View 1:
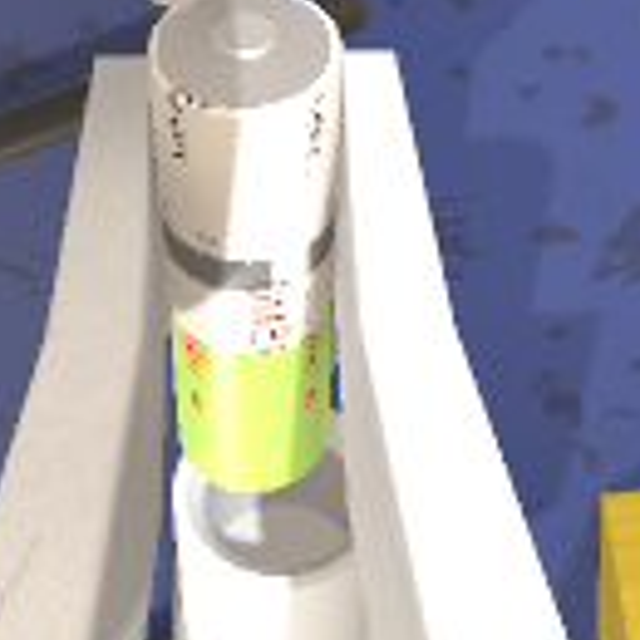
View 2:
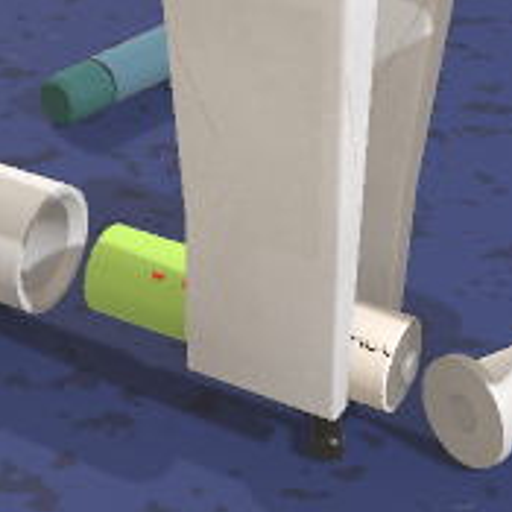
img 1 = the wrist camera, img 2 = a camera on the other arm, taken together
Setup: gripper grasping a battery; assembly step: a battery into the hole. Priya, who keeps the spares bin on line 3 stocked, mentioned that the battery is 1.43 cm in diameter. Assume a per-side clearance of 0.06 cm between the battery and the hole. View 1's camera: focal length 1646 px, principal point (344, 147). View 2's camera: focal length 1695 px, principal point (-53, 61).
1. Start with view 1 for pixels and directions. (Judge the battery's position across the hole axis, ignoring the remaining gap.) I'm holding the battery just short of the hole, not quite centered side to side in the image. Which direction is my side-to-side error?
Leftward.
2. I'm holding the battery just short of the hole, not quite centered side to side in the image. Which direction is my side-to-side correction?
Rightward.
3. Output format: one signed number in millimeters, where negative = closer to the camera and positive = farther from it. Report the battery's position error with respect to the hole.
1.6
